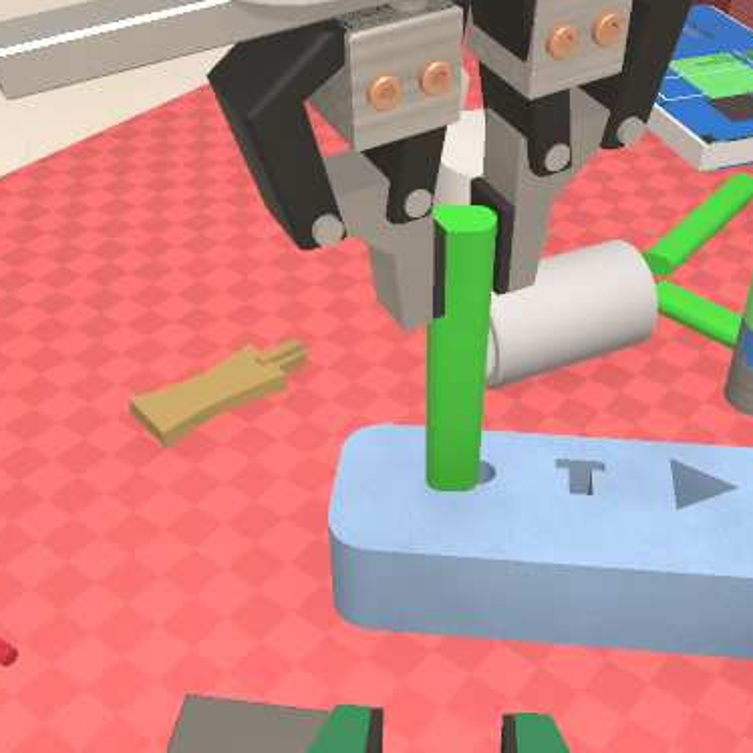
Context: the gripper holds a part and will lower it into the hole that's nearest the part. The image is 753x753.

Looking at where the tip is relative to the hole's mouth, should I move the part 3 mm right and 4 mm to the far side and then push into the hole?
No. Swing the part's tail end 8 deg to the far side, pivoting on its tip. Twist it 4 deg clockwise, as seen from its tail end. Then make that move, and guide it straight in.
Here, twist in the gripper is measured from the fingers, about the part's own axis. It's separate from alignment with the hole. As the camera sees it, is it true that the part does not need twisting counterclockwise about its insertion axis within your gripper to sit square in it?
No
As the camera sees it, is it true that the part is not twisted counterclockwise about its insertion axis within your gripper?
Yes
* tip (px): (451, 478)
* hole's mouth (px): (467, 469)
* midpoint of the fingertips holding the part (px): (455, 290)
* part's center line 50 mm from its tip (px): (458, 307)
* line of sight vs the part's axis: 39 deg
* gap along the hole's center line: 1 mm
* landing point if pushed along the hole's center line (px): (451, 480)
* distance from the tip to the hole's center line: 5 mm
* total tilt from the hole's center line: 8 deg
